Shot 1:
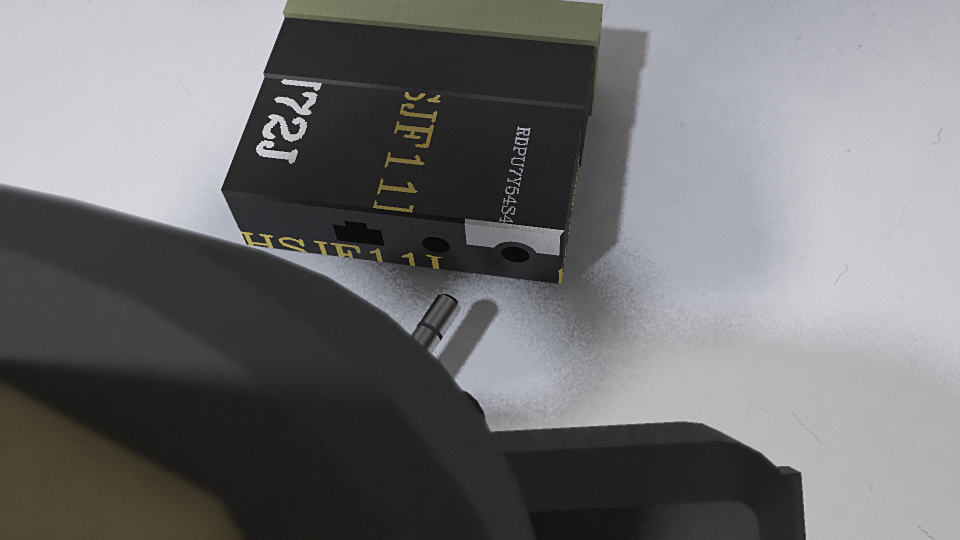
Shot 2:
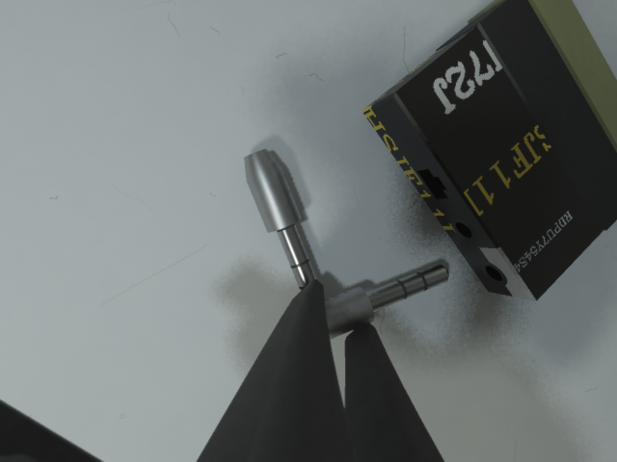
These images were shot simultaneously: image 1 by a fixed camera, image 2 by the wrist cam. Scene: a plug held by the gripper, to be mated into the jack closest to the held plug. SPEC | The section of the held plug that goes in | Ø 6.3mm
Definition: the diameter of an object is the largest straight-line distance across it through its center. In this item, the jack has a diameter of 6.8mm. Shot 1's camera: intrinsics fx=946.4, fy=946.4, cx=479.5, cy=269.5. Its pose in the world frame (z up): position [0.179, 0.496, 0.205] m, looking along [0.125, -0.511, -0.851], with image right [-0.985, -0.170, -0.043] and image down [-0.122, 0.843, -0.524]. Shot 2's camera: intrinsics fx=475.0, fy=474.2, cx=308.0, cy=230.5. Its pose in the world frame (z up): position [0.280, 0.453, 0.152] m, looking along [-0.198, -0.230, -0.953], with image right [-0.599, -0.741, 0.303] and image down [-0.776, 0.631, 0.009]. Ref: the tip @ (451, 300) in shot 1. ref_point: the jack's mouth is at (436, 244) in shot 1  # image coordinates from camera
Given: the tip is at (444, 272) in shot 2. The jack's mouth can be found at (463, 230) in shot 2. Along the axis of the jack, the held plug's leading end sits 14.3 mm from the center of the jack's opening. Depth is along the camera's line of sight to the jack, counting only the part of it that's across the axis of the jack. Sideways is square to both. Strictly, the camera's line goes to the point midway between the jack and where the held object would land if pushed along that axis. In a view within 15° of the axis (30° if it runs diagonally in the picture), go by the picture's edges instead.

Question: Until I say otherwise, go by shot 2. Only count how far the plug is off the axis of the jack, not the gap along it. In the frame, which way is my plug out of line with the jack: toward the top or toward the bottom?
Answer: bottom

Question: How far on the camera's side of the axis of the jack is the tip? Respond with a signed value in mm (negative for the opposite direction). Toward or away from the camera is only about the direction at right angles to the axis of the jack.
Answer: -2.9

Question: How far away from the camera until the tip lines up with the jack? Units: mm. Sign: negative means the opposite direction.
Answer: -2.9

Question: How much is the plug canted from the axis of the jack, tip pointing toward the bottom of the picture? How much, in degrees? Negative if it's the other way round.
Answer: 19
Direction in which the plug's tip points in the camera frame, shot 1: [0.51, -0.75, 0.42]
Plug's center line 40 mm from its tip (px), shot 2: (336, 316)
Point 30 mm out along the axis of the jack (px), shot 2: (401, 289)
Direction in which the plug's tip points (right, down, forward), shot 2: [0.91, -0.31, 0.27]
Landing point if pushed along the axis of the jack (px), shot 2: (473, 244)
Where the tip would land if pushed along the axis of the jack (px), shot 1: (462, 248)
